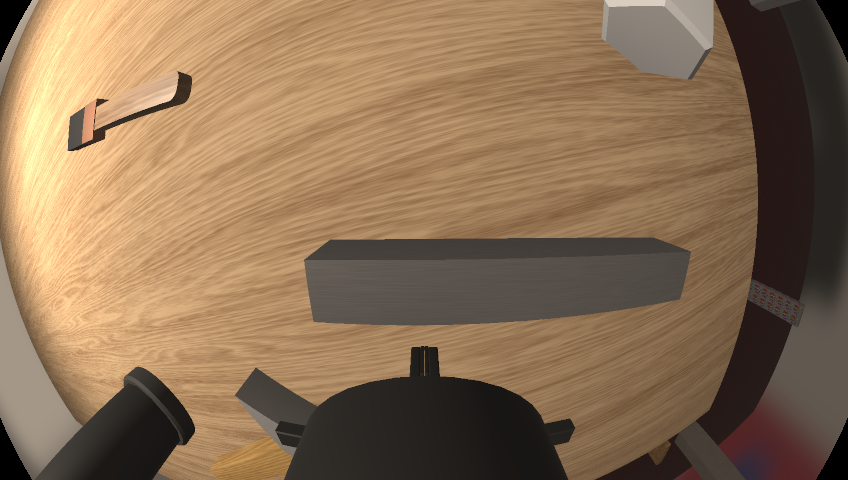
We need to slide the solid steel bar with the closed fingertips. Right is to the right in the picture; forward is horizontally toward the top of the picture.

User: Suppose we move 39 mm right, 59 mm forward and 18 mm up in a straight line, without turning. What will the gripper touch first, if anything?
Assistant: The solid steel bar
